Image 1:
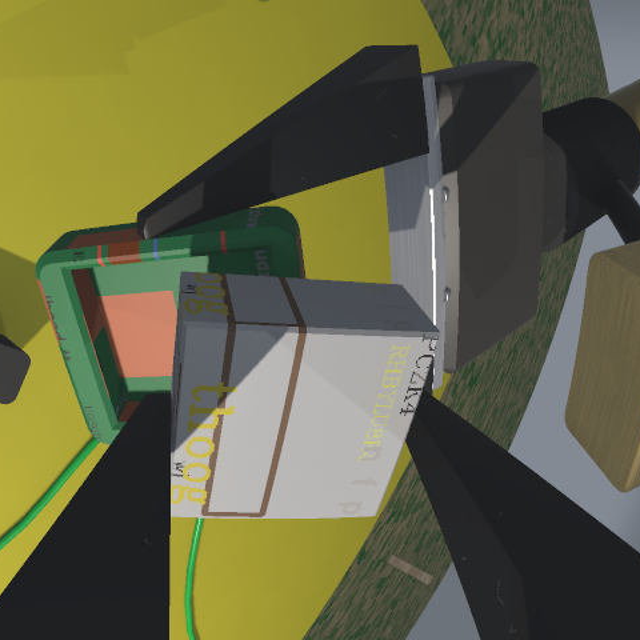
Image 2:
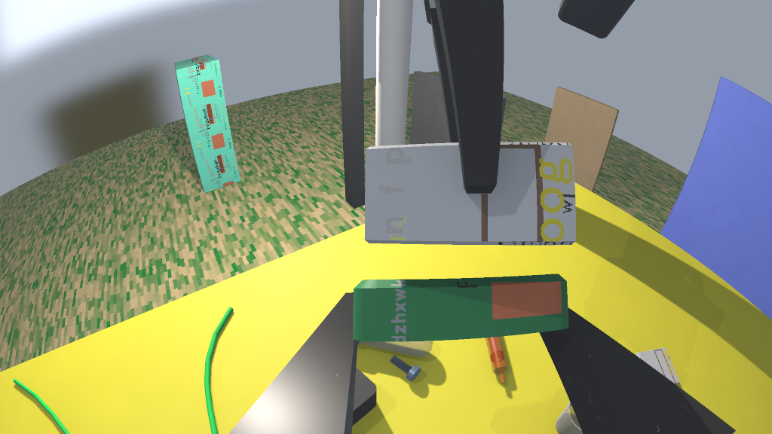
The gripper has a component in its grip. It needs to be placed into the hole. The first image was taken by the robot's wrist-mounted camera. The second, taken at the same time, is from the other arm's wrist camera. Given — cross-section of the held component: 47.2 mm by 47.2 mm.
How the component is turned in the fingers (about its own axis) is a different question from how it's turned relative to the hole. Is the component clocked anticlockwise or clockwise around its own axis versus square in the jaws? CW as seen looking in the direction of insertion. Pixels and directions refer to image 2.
clockwise
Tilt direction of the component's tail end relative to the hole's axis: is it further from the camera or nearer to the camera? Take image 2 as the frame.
nearer
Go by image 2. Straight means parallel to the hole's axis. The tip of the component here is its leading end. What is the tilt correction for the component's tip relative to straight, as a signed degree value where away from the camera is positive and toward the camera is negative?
-12°
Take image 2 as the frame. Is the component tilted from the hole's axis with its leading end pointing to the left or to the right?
left
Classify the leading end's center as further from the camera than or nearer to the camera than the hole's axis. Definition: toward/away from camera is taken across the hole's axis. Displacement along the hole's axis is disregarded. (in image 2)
nearer
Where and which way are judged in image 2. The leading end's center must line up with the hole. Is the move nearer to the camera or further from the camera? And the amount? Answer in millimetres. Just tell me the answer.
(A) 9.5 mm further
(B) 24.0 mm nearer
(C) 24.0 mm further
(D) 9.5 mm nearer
C
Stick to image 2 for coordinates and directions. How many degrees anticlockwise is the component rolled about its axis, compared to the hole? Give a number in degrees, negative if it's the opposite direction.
-16
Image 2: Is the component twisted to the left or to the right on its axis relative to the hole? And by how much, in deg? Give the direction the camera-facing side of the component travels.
16° left
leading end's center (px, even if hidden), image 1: [278, 373]
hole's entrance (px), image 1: [181, 350]
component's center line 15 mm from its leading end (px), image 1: [289, 414]
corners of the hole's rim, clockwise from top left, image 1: [67, 272], [265, 252], [288, 421], [115, 425]
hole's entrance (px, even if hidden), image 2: [455, 283]
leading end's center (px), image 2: [470, 240]
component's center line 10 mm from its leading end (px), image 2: [470, 205]
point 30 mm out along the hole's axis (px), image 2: [451, 202]
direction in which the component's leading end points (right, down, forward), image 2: [-0.01, 1.00, -0.02]
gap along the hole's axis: 10.9 mm
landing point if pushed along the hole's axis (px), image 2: [471, 278]
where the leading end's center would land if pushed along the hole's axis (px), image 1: [281, 347]
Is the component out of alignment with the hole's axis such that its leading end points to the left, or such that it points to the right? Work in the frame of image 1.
left
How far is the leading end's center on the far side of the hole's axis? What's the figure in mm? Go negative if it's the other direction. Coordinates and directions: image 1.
-7.6
